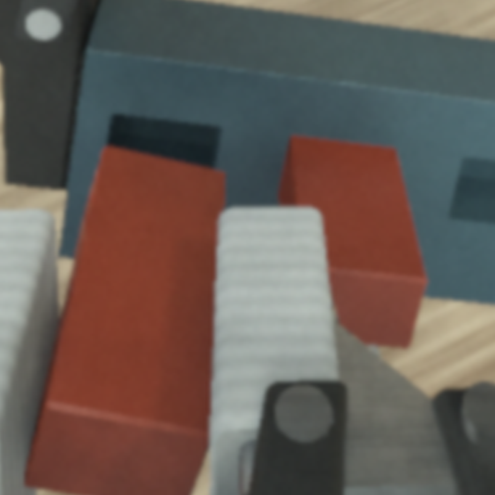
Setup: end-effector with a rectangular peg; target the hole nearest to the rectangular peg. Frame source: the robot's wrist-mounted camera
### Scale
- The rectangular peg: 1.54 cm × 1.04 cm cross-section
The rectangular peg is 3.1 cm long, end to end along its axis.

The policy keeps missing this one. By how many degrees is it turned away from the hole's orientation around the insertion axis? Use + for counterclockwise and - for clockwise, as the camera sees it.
-7°

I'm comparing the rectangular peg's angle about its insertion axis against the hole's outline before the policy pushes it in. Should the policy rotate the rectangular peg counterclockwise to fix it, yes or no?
Yes.

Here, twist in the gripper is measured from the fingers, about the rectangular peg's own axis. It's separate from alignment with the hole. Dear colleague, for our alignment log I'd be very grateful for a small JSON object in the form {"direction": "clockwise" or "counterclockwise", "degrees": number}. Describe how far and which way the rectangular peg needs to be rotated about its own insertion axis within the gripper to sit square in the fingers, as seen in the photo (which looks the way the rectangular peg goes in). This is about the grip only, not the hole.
{"direction": "counterclockwise", "degrees": 15}

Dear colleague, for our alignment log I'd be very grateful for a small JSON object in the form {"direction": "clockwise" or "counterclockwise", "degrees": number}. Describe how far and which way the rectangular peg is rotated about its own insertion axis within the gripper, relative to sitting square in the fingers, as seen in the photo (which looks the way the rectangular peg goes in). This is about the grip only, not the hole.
{"direction": "clockwise", "degrees": 15}

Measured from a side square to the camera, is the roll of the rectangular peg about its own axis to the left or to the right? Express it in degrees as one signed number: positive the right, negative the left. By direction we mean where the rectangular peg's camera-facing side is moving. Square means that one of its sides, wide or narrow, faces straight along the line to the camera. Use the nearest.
8

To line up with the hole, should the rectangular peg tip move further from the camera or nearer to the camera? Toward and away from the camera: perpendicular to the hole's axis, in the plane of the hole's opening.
Further

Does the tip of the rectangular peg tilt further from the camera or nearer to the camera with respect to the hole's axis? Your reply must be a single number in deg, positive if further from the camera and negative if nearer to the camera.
-2

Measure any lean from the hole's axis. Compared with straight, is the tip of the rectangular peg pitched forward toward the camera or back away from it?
The tip is pitched forward toward the camera.
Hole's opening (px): (161, 152)
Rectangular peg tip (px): (155, 190)
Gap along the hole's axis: 13.3 mm
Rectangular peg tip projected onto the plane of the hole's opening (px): (165, 117)
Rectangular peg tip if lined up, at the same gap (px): (151, 228)
